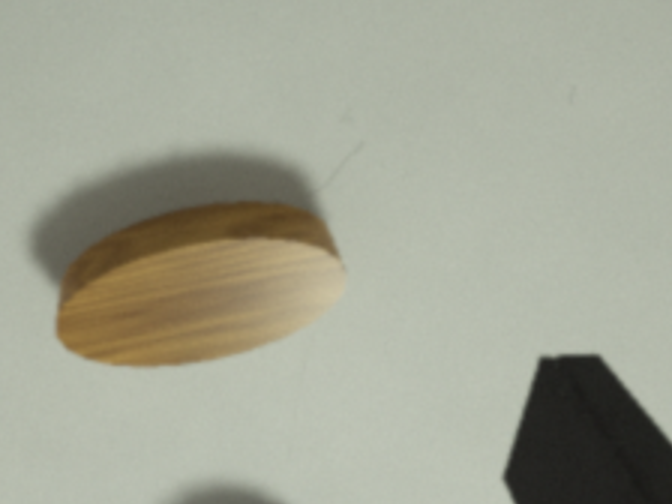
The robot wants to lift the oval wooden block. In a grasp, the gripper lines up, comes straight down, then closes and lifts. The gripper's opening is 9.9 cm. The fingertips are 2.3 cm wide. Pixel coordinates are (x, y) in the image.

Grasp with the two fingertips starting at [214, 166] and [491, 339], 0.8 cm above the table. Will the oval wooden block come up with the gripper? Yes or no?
No
